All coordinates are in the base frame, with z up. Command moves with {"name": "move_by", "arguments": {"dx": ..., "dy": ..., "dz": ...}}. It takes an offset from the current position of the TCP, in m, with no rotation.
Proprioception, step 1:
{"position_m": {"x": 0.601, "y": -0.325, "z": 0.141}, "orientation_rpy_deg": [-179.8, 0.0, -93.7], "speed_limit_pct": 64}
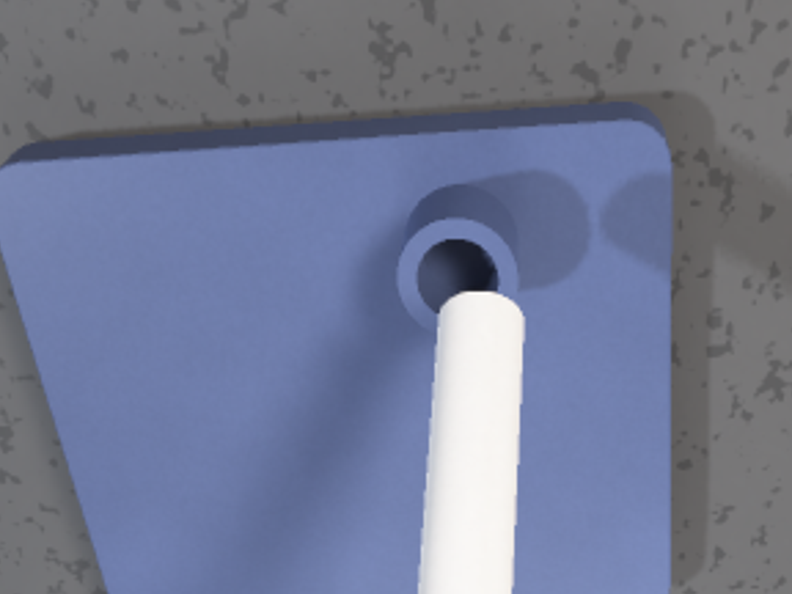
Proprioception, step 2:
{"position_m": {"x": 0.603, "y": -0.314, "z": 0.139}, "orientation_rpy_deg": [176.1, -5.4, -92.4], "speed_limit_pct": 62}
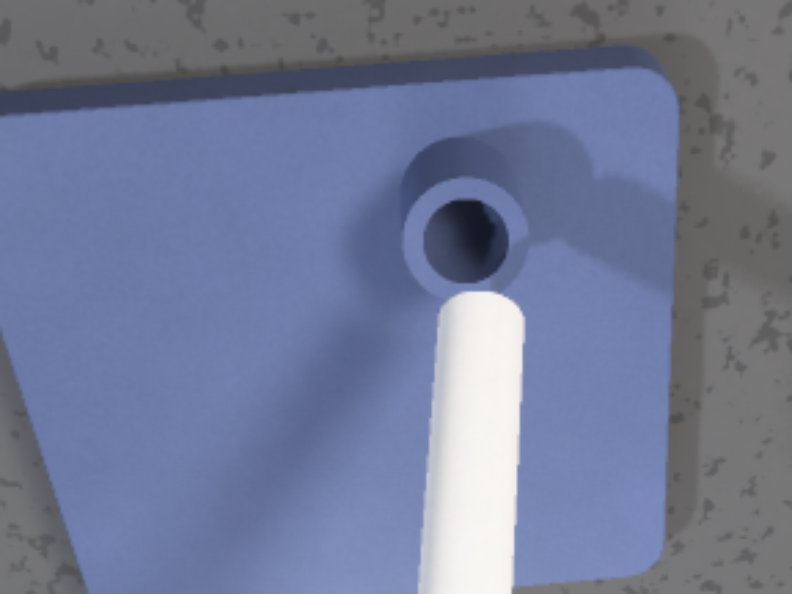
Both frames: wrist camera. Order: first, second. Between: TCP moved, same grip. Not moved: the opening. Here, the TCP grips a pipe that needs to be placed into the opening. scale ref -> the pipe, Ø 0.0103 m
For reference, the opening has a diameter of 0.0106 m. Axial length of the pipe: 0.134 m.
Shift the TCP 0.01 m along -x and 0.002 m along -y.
{"name": "move_by", "arguments": {"dx": -0.010, "dy": -0.002, "dz": 0.000}}

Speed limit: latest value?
62%
